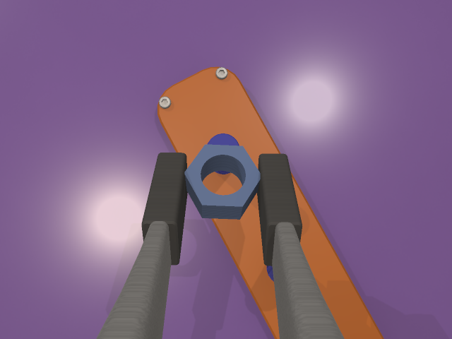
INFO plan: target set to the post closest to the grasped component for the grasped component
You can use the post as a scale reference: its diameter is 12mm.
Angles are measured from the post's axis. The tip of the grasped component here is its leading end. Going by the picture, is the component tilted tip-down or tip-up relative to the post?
tip-down

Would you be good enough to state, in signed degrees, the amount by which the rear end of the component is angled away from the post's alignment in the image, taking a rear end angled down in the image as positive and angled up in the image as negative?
-20°

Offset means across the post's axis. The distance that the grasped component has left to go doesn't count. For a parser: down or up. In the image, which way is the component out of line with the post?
down
